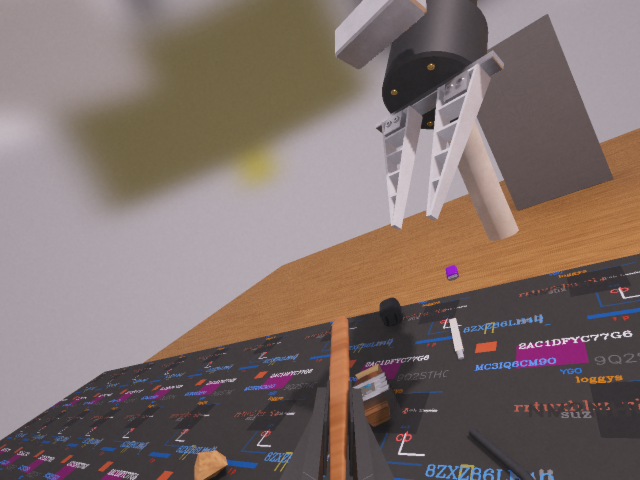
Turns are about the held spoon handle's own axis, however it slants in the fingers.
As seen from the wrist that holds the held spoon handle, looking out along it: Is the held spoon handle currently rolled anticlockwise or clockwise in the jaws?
Anticlockwise
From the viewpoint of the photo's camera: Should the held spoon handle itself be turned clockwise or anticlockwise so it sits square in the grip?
Clockwise
